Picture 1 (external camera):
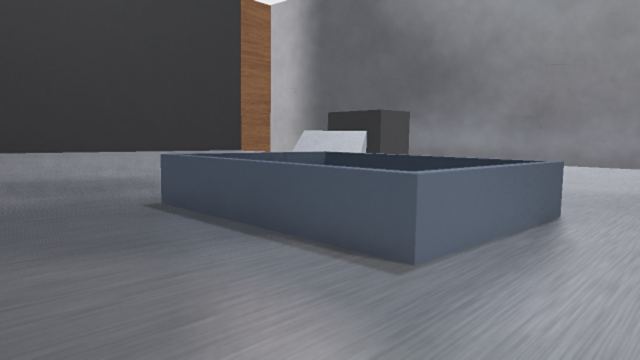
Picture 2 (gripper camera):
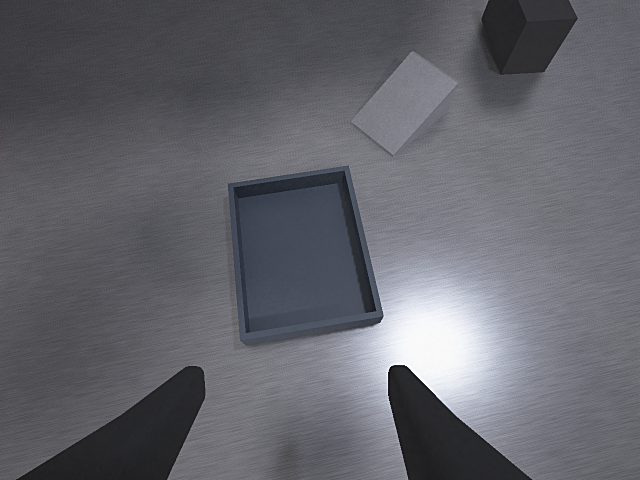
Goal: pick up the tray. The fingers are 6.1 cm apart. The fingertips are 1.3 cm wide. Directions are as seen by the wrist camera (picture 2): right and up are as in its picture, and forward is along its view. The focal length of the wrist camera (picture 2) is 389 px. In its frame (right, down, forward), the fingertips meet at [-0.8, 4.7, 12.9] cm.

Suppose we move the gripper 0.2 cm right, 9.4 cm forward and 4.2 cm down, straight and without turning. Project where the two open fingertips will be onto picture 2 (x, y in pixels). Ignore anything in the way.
[257, 396] and [363, 395]

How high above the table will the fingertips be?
2.7 cm

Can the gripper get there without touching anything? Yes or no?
Yes

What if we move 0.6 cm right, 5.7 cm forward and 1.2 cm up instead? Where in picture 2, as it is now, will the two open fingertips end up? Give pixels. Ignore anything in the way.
[252, 314] and [380, 313]

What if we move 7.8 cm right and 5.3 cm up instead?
[436, 224] and [622, 222]

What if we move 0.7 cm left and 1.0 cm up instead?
[184, 352] and [367, 350]

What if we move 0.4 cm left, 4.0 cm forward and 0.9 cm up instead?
[222, 327] and [362, 326]
